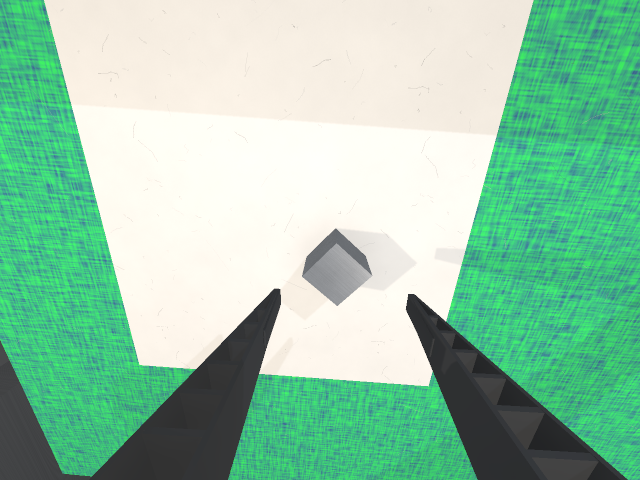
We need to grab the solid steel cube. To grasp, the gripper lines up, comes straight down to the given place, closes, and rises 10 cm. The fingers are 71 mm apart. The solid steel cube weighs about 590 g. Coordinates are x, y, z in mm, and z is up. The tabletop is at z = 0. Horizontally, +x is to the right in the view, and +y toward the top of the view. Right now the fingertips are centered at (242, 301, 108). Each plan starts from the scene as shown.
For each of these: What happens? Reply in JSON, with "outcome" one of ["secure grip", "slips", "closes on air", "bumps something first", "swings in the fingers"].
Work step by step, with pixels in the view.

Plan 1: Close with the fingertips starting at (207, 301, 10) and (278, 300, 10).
Open fingertips: (300, 239) and (375, 241)
Their height above the table: 10 mm
Way in: clear.
The fingers overlap it by 32 mm from their tips.
They meet a corner or a slope.
That's too steep for friction to hold.
Answer: {"outcome": "slips"}

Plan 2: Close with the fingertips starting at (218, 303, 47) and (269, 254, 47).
Open fingertips: (309, 252) and (368, 306)
Their height above the table: 47 mm
Way in: clear.
Between the pads: nothing. They close 4 mm short of it.
Answer: {"outcome": "closes on air"}
